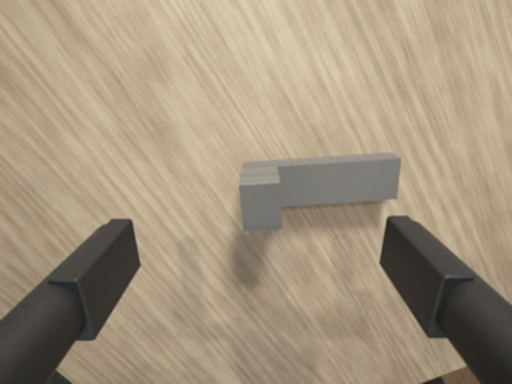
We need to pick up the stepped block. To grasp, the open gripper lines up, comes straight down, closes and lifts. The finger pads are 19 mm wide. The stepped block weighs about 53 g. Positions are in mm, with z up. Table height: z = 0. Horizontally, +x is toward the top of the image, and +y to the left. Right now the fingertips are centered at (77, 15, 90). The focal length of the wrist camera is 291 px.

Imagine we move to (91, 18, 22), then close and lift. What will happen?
It's held firmly, and lifts cleanly.
